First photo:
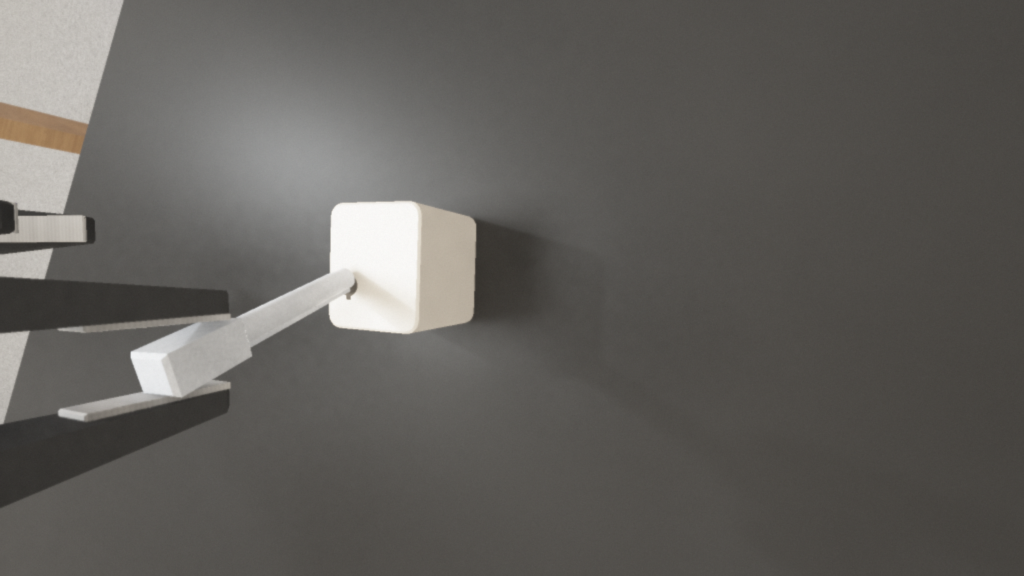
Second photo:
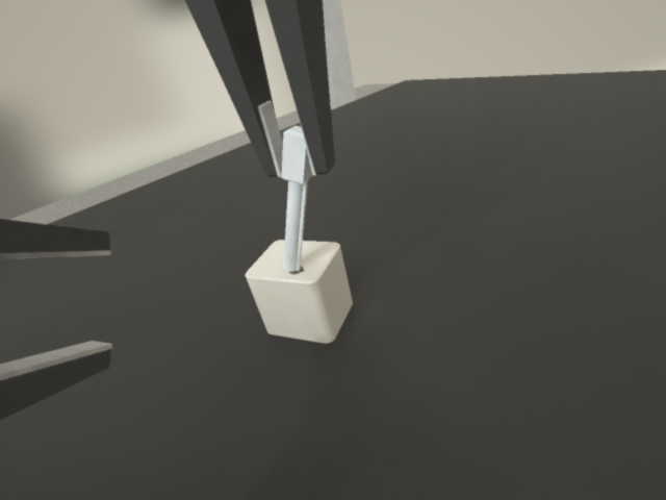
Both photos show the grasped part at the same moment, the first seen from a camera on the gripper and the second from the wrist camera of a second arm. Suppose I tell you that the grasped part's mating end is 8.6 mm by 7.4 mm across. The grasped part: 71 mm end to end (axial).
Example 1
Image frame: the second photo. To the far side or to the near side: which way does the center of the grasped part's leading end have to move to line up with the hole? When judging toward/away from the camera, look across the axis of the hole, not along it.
near side
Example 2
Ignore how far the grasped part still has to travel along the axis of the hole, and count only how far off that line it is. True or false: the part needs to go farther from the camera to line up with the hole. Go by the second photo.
False
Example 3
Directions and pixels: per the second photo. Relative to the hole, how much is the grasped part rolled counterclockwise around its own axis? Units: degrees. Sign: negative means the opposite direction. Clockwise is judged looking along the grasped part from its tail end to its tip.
1
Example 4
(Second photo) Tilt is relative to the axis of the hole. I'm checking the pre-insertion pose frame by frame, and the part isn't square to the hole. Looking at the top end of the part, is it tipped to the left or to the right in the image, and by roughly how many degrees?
To the right, about 17°
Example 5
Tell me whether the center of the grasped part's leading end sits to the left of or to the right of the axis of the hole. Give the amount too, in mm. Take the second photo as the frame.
2 mm left
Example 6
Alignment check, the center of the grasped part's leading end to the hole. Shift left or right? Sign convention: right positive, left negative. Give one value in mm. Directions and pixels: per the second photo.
2
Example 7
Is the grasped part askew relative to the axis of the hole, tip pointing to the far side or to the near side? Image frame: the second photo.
far side
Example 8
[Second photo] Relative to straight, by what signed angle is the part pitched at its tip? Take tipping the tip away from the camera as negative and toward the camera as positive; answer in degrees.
-6°
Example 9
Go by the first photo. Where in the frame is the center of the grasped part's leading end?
[345, 277]
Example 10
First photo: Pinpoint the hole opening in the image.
[348, 285]
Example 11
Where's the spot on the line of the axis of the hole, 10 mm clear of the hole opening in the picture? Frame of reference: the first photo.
[328, 286]
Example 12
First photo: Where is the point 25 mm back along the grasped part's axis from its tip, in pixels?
[296, 302]
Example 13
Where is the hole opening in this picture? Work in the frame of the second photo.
[296, 270]
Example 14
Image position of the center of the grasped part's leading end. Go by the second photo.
[290, 267]
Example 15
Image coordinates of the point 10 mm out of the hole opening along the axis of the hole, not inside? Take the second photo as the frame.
[291, 254]
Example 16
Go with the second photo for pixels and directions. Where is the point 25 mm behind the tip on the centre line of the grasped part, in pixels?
[293, 225]
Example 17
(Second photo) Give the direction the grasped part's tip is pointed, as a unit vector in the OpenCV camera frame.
[-0.12, 0.83, 0.54]
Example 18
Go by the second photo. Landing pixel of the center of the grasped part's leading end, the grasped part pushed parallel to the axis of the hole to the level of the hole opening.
[291, 269]
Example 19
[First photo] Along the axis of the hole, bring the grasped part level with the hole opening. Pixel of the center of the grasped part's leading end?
[348, 277]
